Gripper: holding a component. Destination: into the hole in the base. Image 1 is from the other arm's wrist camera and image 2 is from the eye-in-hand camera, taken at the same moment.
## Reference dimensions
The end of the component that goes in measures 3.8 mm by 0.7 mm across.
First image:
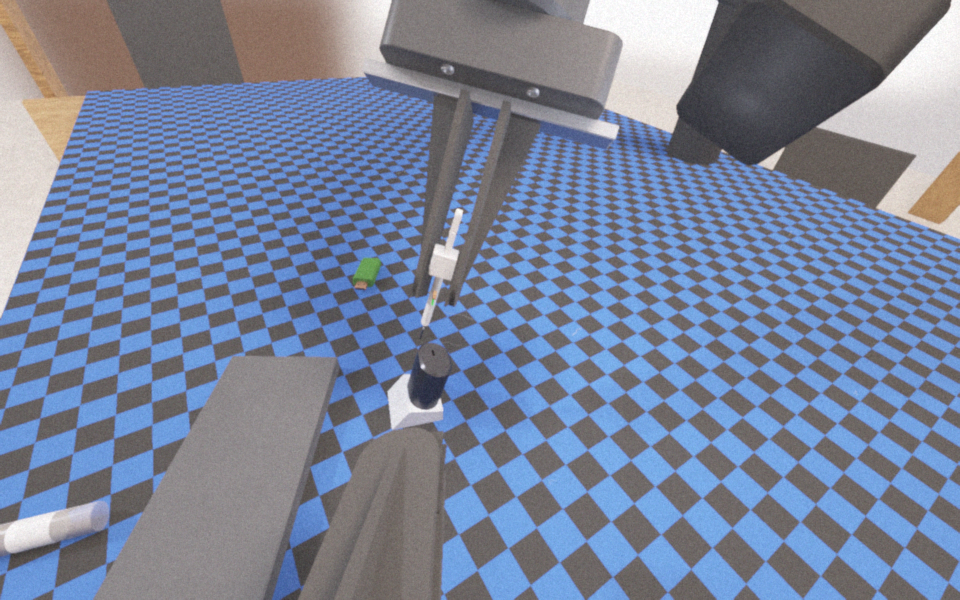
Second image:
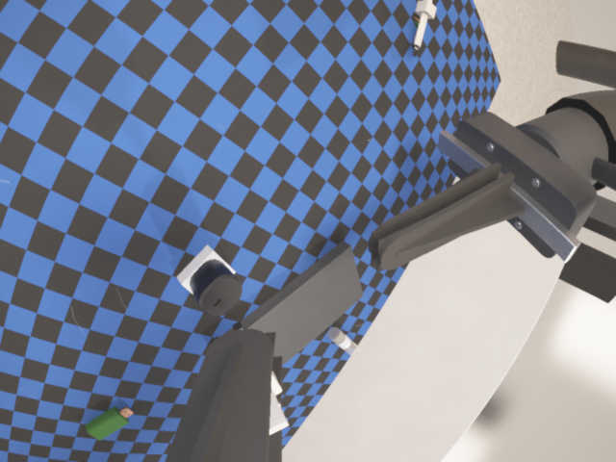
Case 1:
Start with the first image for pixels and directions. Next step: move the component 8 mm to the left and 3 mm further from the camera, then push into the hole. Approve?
Not yet. That move goes the wrong way. Tilt the component's rear end 8 degrees nearer to the camera, pivoting on its tip. Twist it 17 degrees anticlockwise, as seen from its rear end. Shift the component 8 mm to the right and 3 mm further from the camera. Then guide it straight in.

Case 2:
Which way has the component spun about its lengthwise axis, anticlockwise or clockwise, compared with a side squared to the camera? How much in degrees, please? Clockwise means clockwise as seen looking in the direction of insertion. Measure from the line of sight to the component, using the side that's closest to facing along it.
Unclear from this view: somewhere between 24 degrees clockwise and 19 degrees anticlockwise. I'd look again from closer, or from another side.

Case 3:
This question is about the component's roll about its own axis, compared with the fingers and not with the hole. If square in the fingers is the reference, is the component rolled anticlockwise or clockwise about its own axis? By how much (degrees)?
Unclear from this view: probably between 5 degrees anticlockwise and 35 degrees anticlockwise. A closer look or another angle would help.

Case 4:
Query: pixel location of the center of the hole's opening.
x=433, y=352

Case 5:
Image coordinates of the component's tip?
x=420, y=337

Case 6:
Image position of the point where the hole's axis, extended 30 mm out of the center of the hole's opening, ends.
x=449, y=305

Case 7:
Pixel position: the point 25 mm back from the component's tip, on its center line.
x=434, y=291

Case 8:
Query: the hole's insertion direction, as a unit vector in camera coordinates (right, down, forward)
[-0.31, 0.77, 0.56]

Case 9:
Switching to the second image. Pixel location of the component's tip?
x=236, y=323

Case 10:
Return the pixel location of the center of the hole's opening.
x=217, y=303

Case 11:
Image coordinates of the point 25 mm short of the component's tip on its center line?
x=248, y=356

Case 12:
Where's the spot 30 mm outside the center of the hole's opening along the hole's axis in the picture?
x=237, y=333

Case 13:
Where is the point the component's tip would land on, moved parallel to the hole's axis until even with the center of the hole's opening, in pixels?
x=230, y=314

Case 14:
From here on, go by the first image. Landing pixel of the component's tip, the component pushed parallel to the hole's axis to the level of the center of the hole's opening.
x=416, y=351

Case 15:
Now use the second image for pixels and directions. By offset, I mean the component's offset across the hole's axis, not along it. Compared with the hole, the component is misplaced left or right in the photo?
Right

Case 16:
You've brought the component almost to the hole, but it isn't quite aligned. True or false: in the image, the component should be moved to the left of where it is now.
True
